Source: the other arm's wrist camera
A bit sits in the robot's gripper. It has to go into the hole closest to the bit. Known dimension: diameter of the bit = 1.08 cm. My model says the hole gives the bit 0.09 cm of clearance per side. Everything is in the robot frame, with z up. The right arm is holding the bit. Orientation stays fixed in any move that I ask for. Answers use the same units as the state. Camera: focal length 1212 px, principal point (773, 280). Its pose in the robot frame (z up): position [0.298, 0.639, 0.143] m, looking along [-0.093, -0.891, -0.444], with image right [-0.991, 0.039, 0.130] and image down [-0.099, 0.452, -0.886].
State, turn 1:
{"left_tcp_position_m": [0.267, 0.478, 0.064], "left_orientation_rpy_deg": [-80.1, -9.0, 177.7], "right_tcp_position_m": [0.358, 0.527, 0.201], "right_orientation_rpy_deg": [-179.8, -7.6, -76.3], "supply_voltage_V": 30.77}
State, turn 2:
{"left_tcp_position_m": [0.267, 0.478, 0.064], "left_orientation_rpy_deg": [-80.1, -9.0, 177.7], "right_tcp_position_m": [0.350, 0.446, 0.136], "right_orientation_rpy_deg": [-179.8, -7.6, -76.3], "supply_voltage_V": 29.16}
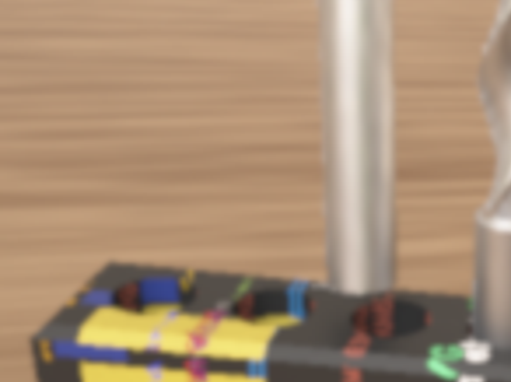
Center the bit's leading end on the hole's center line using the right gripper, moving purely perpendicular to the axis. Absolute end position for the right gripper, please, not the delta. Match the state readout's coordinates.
[0.345, 0.448, 0.136]
